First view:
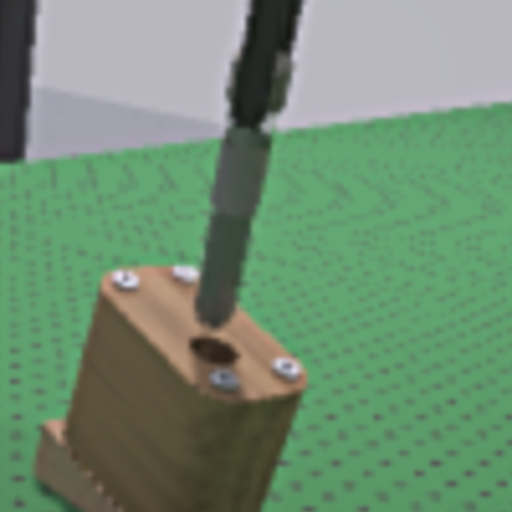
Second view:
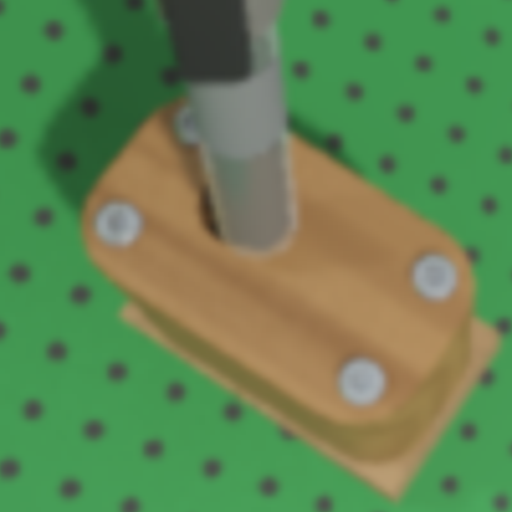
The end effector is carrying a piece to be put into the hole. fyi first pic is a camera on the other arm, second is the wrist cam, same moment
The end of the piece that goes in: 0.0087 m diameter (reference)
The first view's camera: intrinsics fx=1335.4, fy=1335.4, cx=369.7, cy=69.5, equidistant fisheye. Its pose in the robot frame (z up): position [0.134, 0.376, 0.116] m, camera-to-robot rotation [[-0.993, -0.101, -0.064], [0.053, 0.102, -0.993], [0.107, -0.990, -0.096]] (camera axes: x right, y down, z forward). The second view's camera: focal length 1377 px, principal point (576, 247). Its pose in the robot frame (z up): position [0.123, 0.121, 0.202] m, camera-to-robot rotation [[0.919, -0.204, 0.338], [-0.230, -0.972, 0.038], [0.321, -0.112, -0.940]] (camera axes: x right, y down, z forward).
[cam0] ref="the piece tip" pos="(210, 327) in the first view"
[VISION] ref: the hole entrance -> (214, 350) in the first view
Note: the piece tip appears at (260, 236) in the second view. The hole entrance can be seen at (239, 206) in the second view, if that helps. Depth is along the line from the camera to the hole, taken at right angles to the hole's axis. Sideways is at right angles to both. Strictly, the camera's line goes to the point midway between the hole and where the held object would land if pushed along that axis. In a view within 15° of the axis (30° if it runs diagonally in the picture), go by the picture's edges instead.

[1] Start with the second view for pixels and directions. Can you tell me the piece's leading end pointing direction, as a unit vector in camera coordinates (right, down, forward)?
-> [-0.14, 0.41, 0.90]
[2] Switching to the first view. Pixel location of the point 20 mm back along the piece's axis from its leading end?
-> (227, 238)
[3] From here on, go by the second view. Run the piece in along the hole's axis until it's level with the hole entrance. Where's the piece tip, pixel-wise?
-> (262, 240)
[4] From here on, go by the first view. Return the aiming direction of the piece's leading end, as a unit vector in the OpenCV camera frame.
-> [-0.21, 0.89, 0.41]
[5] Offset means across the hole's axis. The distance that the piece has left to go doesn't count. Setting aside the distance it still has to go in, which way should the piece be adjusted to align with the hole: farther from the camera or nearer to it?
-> Nearer
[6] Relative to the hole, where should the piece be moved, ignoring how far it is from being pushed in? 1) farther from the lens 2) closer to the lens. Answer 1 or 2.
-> 2
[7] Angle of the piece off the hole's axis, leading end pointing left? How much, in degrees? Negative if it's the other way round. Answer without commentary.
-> -5.0
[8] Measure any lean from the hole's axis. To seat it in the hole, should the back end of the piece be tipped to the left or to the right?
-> right
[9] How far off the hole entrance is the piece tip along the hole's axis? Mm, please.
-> 1.9 mm
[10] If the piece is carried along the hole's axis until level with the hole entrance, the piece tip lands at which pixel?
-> (208, 335)
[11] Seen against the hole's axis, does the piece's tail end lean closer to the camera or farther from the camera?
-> Closer
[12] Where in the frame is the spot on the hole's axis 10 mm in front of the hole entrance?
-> (228, 305)
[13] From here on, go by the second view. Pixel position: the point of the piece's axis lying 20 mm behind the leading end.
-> (246, 154)
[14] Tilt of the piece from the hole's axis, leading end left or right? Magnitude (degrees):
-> 6.6° left
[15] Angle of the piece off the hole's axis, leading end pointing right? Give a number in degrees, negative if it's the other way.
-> -6.6
